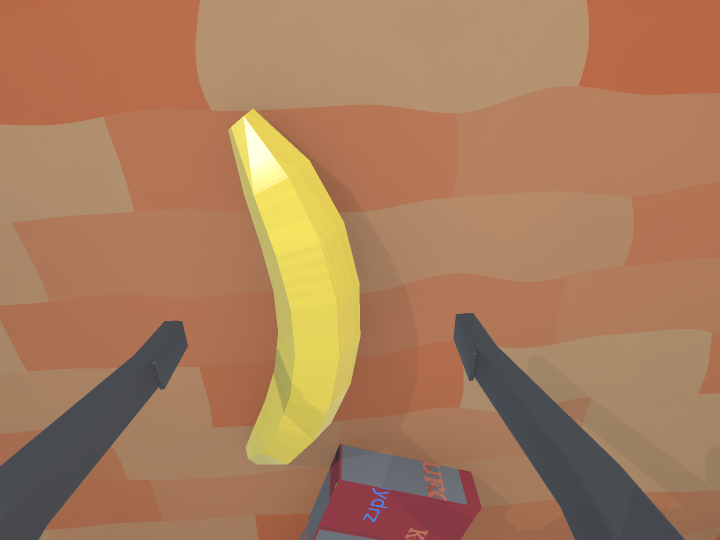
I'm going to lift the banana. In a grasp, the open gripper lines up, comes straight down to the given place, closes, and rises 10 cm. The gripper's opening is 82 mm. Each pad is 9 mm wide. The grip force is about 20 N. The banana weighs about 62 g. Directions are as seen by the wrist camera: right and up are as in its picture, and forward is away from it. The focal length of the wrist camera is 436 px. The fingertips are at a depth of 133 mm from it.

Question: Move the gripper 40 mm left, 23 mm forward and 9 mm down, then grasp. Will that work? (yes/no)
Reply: no

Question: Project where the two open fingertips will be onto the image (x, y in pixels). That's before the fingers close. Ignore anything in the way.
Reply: (100, 348) and (330, 342)

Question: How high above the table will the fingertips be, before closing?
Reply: 16 mm

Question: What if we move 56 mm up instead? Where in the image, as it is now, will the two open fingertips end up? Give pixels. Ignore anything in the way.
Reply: (185, 147) and (454, 142)

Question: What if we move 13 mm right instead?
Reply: (227, 333) and (495, 326)
